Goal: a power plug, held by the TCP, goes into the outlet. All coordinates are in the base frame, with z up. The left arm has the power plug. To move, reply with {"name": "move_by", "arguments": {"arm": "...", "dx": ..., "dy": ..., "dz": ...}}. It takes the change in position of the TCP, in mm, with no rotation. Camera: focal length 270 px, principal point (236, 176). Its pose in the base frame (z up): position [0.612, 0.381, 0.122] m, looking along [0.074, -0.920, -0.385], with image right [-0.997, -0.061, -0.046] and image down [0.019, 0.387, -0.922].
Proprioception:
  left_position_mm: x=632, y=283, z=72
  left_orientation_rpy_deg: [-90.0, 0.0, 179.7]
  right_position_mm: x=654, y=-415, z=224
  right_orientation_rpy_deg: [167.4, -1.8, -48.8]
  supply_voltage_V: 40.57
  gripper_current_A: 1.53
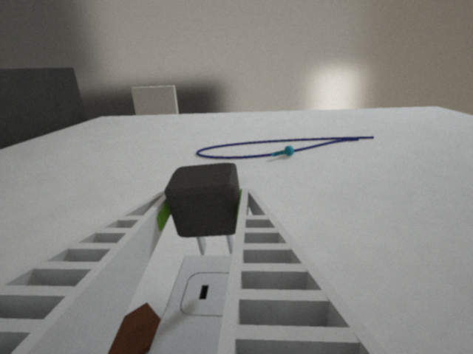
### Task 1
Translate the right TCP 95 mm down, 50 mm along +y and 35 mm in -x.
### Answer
{"name": "move_by", "arguments": {"arm": "right", "dx": -35, "dy": 50, "dz": -95}}

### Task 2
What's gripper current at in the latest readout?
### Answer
1.53 A
